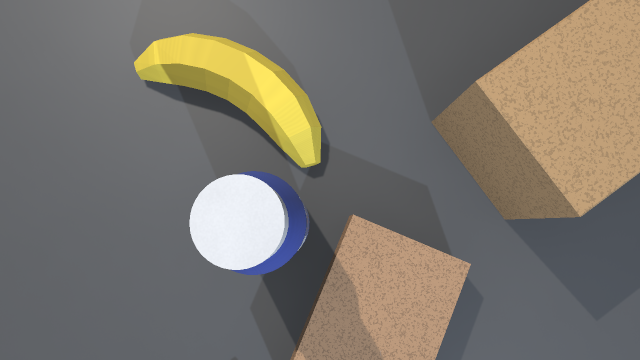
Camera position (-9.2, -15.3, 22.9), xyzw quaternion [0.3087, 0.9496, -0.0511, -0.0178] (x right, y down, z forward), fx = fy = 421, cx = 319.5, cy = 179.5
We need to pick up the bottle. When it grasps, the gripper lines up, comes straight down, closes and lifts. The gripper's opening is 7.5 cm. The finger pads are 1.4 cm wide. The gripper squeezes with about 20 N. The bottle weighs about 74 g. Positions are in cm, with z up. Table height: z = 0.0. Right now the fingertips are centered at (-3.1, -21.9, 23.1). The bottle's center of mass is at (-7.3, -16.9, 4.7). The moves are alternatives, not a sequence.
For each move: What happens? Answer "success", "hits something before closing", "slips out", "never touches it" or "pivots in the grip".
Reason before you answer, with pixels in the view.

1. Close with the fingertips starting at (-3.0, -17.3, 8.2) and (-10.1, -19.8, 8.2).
Open fingertips: (139, 283) and (268, 108)
Their height above the table: 8.2 cm
Way in: clear.
The fingers overlap it by 2.3 cm from their tips.
They meet a corner or a slope.
That's too steep for friction to hold.
Answer: slips out

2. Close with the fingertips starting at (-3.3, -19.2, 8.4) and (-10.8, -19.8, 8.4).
Open fingertips: (115, 233) and (283, 95)
Their height above the table: 8.4 cm
Way in: clear.
Between the pads: nothing. They close 0.5 cm to the side of it.
Answer: never touches it
